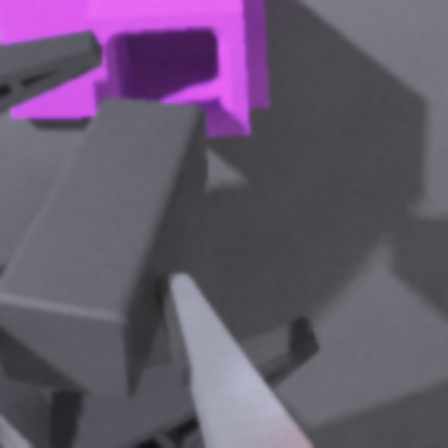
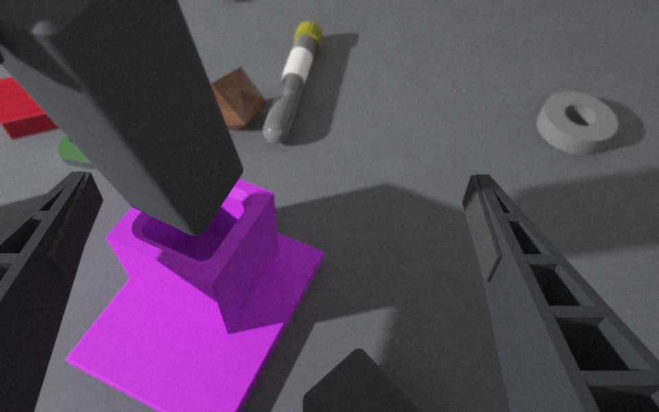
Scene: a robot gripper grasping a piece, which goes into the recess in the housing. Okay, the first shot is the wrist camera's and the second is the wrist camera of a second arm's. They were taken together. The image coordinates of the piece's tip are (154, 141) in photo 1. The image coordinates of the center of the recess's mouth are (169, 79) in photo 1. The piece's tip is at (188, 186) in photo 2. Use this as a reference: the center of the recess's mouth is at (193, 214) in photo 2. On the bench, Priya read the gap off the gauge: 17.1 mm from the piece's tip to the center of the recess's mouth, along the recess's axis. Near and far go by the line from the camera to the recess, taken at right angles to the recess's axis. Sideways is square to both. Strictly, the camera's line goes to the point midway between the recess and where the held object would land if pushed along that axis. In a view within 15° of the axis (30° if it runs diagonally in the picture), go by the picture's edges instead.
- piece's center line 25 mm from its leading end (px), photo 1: (121, 217)
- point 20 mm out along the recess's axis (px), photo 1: (168, 131)
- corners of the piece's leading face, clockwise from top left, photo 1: (105, 98), (202, 106), (203, 180), (110, 172)
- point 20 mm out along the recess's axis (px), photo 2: (177, 163)
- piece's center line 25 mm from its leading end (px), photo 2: (147, 121)
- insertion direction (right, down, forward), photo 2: [-0.04, 0.60, 0.80]
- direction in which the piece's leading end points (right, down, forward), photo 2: [0.04, 0.44, 0.90]
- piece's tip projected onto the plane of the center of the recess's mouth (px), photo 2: (200, 227)
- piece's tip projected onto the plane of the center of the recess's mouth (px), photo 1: (156, 96)
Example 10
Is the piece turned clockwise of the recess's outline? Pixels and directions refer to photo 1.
Yes.
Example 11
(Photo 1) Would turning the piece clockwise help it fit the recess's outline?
No.
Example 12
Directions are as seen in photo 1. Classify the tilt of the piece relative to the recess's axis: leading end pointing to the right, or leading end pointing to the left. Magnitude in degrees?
11° right
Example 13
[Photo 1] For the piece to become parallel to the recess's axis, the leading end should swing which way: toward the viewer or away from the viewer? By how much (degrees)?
1° away
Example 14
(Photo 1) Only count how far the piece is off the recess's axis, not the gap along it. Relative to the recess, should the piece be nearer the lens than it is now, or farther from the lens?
Nearer
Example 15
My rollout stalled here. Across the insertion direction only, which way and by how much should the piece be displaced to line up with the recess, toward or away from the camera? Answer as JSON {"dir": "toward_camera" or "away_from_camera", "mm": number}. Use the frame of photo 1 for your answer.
{"dir": "toward_camera", "mm": 4.5}
